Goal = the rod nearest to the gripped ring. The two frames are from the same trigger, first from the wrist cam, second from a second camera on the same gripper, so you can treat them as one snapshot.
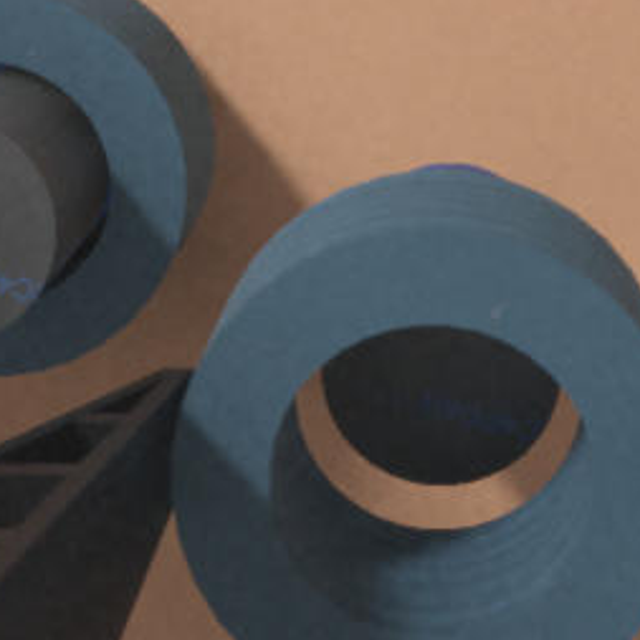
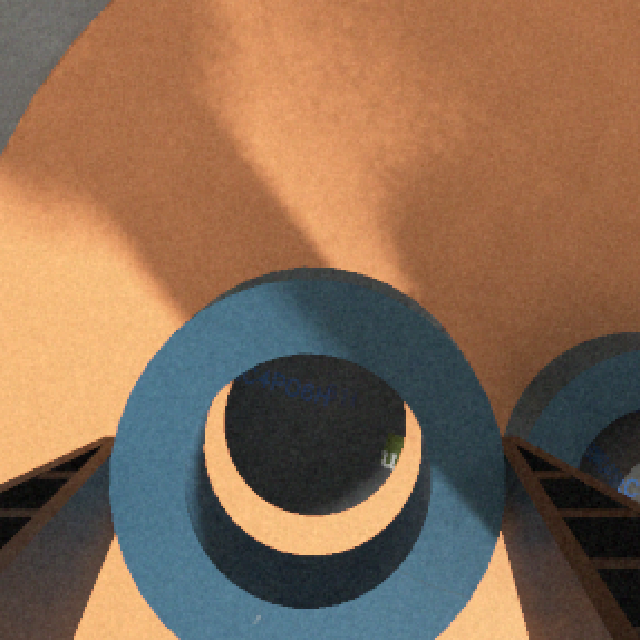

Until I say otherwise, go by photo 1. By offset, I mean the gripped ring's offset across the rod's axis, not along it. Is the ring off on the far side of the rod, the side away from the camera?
No
